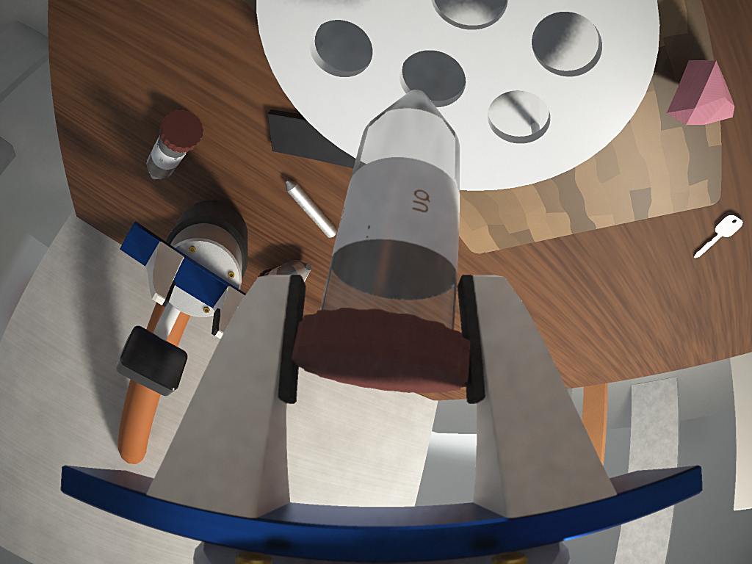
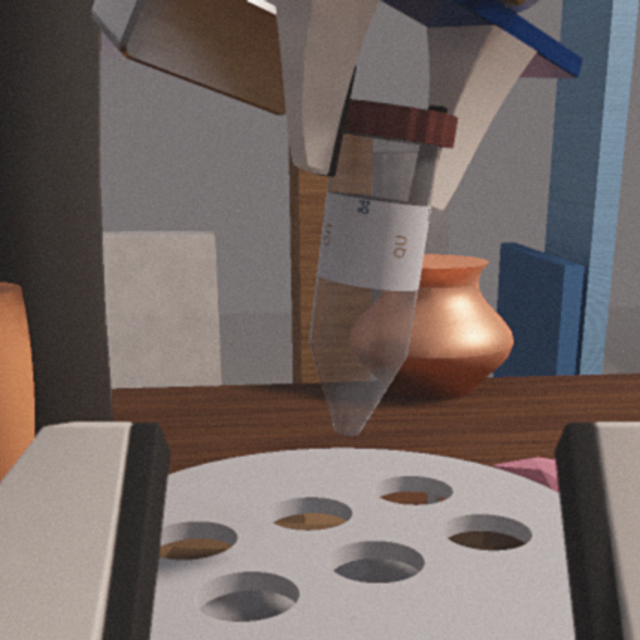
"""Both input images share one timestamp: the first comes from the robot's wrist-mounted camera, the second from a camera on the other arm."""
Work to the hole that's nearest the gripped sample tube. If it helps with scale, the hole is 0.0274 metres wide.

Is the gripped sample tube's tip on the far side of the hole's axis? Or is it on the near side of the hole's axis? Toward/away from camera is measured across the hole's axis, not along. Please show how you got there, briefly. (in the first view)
The first view: leading end at (416,98), hole at (432,79)
The second view: leading end at (346,432), hole at (376,560)
Let g be the gap along the axis, d the offset away from the first view's camera, and s the offset to the right in the first view
s ≈ -3.2 mm
In the first view it looks 7.2 mm out along the axis: 0.46 g + 0.89 d + 0.02 s = 7.2
In the second view it looks 35.3 mm out along the axis: 0.9 g - 0.36 d + 0.26 s = 35.3
Solving: g = 36.0 mm, d = -10.4 mm
=> near side
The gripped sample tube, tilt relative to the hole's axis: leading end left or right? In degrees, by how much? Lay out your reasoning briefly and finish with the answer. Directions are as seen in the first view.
Leading end at (416,98)
50 mm back along its center line: (400,224)
If it were straight, that would be at (377,209)
The difference has a component of 25.8 px right
At about 4.47 px/mm, that's 25.8 / 4.47 = 5.8 mm
Its rear end leans asin(5.8 / 50) = 7° that way, so its leading end points left
=> left, 7°
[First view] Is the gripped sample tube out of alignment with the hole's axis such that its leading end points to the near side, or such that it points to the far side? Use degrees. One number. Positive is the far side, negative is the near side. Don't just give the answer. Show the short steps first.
If it were straight, the gripped sample tube would be seen about 31° from end-on
It's seen about 35° from end-on
Its rear end leans 35 - 31 = 4° to the far side, so its leading end points to the near side
=> -4
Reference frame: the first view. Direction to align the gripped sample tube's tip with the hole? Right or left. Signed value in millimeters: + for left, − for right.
-3.2
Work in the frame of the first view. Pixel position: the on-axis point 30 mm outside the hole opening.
(420,116)
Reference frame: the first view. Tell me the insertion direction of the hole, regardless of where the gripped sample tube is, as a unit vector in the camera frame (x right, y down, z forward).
[0.24, -0.84, 0.48]
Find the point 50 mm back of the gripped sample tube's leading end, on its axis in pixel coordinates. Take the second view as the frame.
(372,249)
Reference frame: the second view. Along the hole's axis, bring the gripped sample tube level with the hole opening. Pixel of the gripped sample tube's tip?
(346,550)
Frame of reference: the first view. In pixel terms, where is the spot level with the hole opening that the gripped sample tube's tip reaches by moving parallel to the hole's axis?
(431,56)
